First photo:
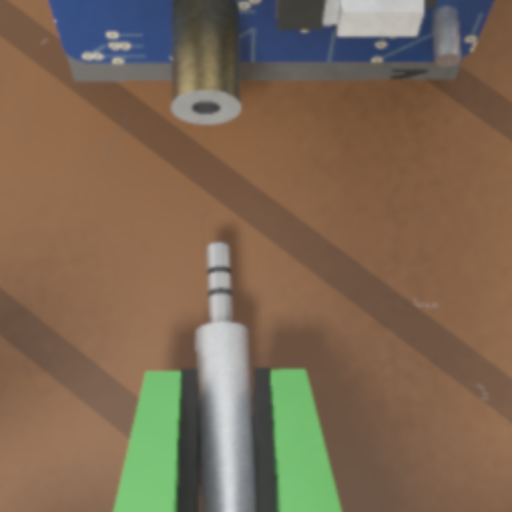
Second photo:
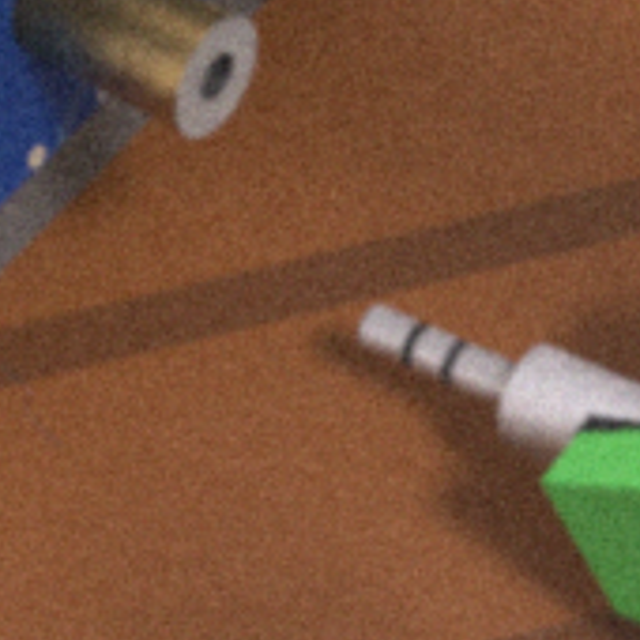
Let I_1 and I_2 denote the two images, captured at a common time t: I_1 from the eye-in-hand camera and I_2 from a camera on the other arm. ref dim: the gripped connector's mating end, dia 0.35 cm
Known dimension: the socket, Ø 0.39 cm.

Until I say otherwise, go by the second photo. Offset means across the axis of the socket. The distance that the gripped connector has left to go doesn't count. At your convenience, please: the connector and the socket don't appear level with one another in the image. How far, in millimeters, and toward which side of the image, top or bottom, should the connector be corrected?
Toward the top, 10.9 mm

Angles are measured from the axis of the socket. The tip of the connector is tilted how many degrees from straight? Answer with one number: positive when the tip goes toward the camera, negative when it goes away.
-3°

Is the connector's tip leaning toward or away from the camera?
It's leaning away from the camera.

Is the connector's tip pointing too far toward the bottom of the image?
Yes

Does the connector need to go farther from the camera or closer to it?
Closer to the camera, by 18.8 mm.

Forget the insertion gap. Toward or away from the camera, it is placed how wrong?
Too far away from the camera
